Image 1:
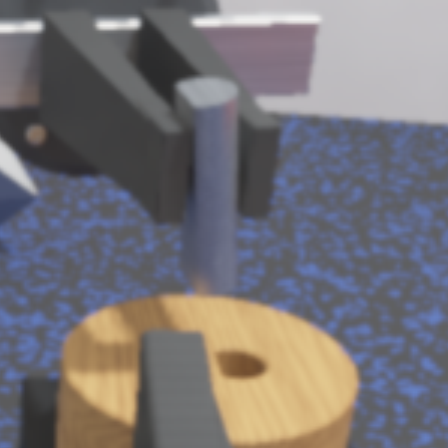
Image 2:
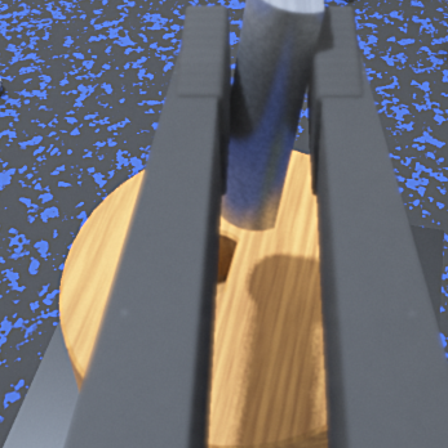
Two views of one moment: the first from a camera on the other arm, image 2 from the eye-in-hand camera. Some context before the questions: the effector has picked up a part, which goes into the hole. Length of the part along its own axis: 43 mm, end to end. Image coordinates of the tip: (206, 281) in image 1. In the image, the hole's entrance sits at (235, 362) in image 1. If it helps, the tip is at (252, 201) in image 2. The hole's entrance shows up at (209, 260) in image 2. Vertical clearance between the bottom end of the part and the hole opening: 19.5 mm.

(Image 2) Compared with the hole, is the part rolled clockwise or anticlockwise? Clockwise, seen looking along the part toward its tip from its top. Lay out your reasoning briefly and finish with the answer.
Across its tip, its midline runs from (222, 198) to (282, 204)
Matched to the hole, that would run from (223, 194) to (282, 208)
So it's rolled about 11° anticlockwise
Answer: anticlockwise

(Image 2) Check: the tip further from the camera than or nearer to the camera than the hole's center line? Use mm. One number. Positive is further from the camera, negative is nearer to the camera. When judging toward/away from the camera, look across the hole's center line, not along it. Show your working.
Image 2: tip at (252, 201), hole at (209, 260)
Image 1: tip at (206, 281), hole at (235, 362)
Let g be the gap along the axis, d the offset away from image 2's camera, and s the offset to the right in image 2
s ≈ 8.0 mm
In image 2 it looks 9.0 mm out along the axis: 0.59 g + 0.81 d - 0.03 s = 9.0
In image 1 it looks 16.4 mm out along the axis: 0.88 g - 0.42 d - 0.24 s = 16.4
Solving: g = 19.5 mm, d = -2.8 mm
Answer: -2.8

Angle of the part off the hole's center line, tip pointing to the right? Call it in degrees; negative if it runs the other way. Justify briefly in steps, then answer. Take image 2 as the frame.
Tip at (252, 201)
30 mm back along its center line: (280, 60)
If it were straight, that would be at (250, 67)
The difference has a component of 31.4 px to the right
At about 6.79 px/mm, that's 31.4 / 6.79 = 4.6 mm
Its top leans asin(4.6 / 30) = 9° that way, so its tip points to the left
Answer: -9

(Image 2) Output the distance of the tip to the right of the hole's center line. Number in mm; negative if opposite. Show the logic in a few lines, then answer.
Tip at (252, 201), hole at (209, 260)
Gap along the axis ≈ 19.5 mm
Pushed straight in, it lands at (253, 270)
Its miss has a component of 43.6 px to the right
Scale that way ≈ 5.43 px/mm
Offset = 43.6 / 5.43 = 8.0 mm
Answer: 8.0

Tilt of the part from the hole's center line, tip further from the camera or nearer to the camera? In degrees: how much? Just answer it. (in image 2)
nearer, 4°

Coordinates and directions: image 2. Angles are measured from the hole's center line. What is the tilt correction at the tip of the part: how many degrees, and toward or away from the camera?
4° away from the camera
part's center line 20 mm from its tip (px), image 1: (205, 197)
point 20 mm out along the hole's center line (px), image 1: (246, 280)
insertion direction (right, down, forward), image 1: [-0.04, 0.86, 0.51]
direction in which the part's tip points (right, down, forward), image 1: [0.09, 0.80, 0.59]
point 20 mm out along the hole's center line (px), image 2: (204, 189)
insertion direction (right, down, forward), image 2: [-0.01, 0.77, 0.63]
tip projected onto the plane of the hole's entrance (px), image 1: (197, 361)

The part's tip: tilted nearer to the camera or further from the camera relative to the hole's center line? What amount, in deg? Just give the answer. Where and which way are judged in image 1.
further, 7°

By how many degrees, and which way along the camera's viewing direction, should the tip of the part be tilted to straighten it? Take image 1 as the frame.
7° toward the camera
